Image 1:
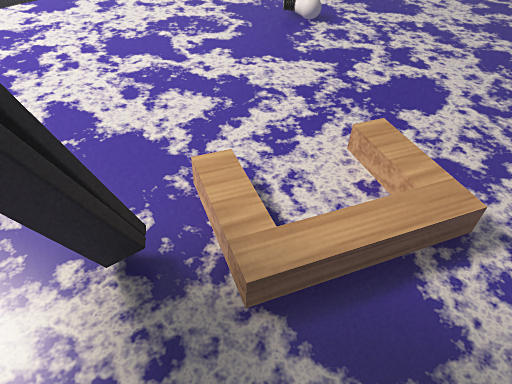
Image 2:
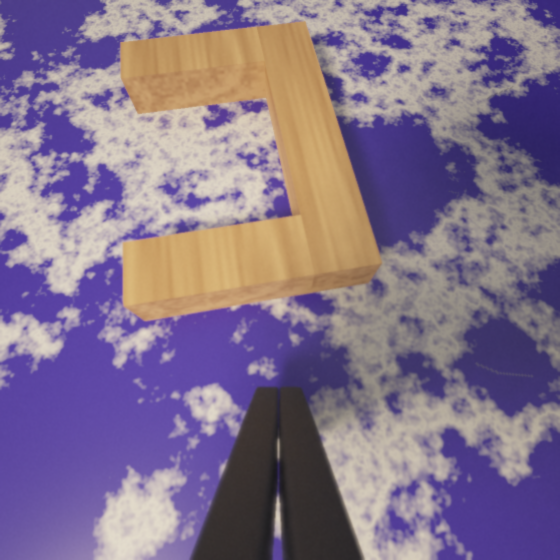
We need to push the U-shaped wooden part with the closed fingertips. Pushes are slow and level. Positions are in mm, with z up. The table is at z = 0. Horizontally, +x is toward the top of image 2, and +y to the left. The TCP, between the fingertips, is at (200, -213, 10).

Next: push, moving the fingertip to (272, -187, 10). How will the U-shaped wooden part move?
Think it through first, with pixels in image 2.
The push goes from (278, 420) to (210, 216).
In image 2, it goes mostly up.
The center of mass is at (258, 150).
The push's line passes left of the center of mass.
Pushing up, left of the center of mass, turns it clockwise.
Answer: It slides, and turns clockwise by about 15° (seen from above).

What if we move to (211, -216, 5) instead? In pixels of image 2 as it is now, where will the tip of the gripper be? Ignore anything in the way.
(287, 382)

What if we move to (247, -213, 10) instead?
(278, 276)
